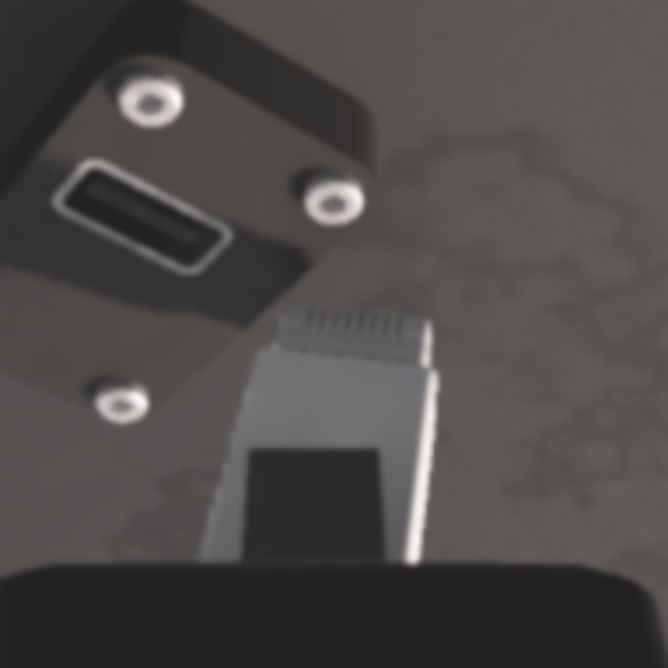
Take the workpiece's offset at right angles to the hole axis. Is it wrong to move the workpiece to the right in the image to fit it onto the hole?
Yes
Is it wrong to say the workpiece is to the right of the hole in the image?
No
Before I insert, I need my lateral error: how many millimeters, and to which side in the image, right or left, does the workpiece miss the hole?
26.8 mm, right
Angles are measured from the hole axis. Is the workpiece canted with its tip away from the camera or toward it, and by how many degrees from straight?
Tip away from the camera, 8°
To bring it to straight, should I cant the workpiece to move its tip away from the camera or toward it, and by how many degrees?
Tip toward the camera, 8°
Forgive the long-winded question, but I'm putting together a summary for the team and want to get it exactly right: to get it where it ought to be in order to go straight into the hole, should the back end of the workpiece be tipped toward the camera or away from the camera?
Away
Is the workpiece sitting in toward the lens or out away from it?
out
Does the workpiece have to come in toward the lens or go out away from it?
in
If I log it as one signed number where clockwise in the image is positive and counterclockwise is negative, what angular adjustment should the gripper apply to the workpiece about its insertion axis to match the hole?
37°
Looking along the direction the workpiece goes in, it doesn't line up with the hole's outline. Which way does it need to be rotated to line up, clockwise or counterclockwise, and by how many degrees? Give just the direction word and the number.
clockwise 37
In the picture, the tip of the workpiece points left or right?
right
